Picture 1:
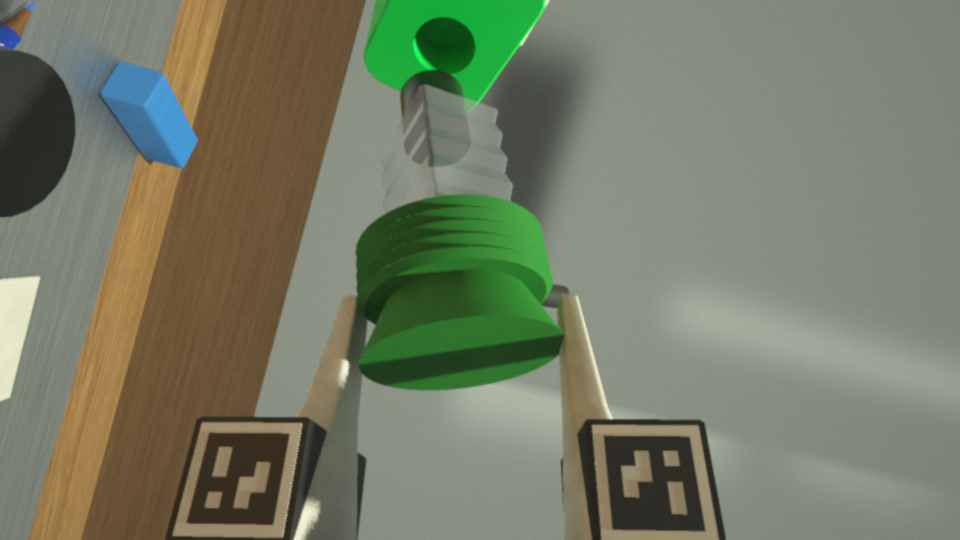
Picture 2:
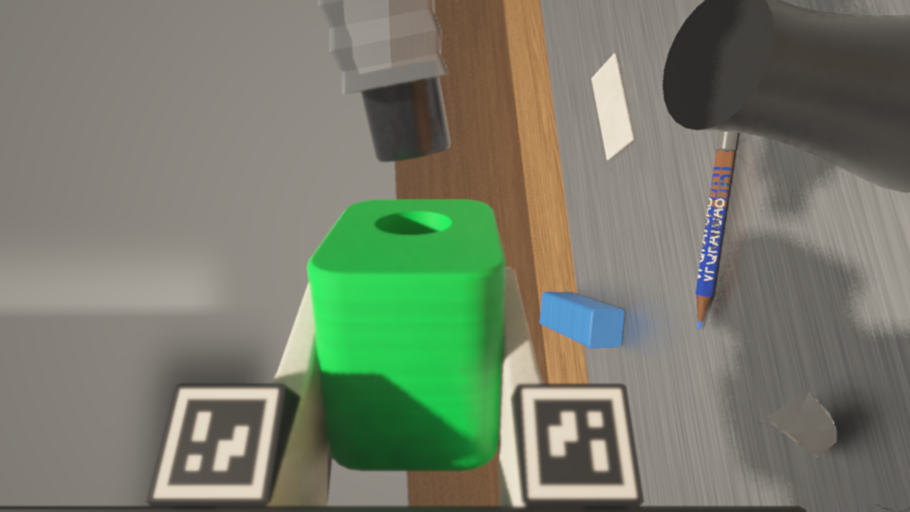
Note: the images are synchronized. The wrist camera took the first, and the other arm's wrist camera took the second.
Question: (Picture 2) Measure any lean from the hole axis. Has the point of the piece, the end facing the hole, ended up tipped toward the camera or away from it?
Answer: Toward the camera
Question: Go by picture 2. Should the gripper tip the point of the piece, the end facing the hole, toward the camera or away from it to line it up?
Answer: Away from it
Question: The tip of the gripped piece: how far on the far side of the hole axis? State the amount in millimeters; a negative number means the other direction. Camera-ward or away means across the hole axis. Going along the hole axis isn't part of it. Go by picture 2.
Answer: 6
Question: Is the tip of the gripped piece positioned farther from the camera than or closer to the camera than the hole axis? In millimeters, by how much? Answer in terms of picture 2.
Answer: Farther, 6 mm
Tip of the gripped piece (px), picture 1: (431, 94)
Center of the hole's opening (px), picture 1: (444, 47)
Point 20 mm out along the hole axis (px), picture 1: (441, 93)
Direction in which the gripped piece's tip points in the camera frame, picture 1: [-0.13, -0.87, 0.47]
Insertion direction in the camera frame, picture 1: [0.00, -0.81, 0.59]
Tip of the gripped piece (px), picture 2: (414, 153)
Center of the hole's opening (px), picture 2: (413, 222)
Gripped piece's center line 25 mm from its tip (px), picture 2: (387, 26)
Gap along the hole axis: 13 mm
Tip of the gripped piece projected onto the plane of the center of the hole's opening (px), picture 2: (415, 214)
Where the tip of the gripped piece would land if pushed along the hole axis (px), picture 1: (434, 63)
